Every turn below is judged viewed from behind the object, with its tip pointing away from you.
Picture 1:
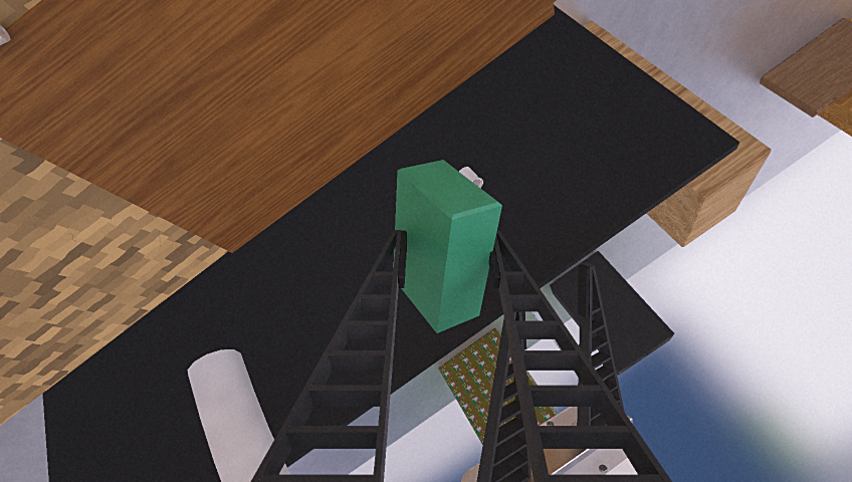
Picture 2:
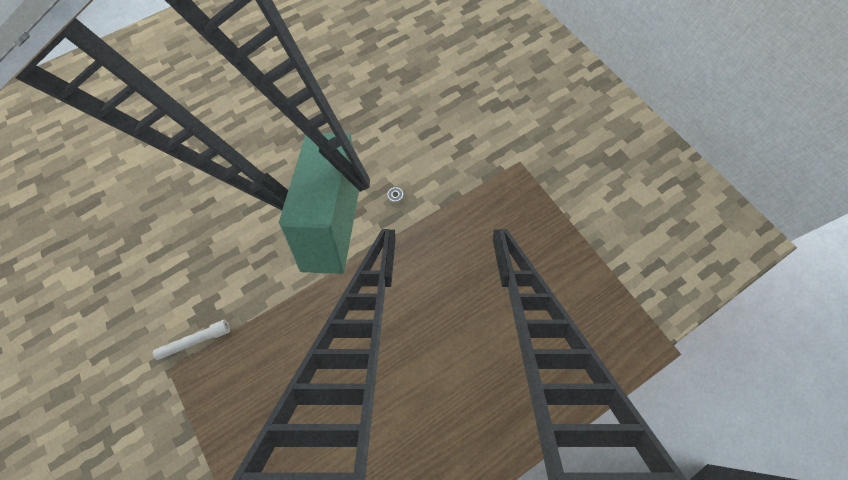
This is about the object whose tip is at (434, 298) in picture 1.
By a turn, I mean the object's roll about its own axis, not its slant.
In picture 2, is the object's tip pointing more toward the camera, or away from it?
Toward
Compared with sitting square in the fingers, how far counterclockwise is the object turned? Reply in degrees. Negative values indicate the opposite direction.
32
